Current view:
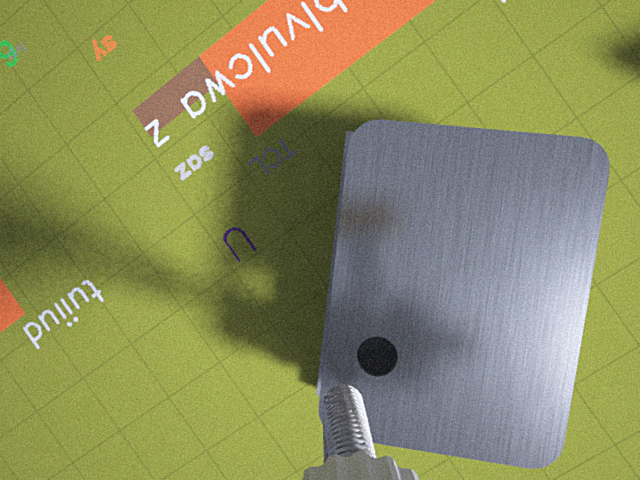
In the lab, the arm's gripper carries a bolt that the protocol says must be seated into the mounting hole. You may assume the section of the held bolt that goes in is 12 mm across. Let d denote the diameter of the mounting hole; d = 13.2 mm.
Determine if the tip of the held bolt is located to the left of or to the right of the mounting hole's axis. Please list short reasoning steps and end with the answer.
Leading end at (342, 403), mounting hole at (377, 356)
Gap along the axis ≈ 11.7 mm
Pushed straight in, it lands at (343, 384)
Its miss has a component of 34.7 px to the left
Scale that way ≈ 3.1 px/mm
Offset = 34.7 / 3.1 = 11.2 mm
=> left
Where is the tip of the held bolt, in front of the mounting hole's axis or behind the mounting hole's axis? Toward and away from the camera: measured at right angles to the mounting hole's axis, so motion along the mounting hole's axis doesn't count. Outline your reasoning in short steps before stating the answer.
Leading end at (342, 403), mounting hole at (377, 356)
Gap along the axis ≈ 11.7 mm
Pushed straight in, it lands at (343, 384)
Its miss has a component of 27.6 px away from the viewer
Scale that way ≈ 3.01 px/mm
Offset = 27.6 / 3.01 = 9.2 mm
=> behind
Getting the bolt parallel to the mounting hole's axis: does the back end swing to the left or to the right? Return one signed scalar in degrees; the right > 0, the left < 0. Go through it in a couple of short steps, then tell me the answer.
Leading end at (342, 403)
20 mm back along its center line: (348, 446)
If it were straight, that would be at (340, 446)
The difference has a component of 7.7 px to the right
At about 4.2 px/mm, that's 7.7 / 4.2 = 1.8 mm
Its back end leans asin(1.8 / 20) = 5° that way, so its leading end points to the left
=> -5
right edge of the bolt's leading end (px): (362, 402)
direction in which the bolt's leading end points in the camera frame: [0.00, -0.06, 1.00]
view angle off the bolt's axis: 28°
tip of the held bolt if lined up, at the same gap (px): (379, 372)
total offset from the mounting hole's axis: 14.5 mm
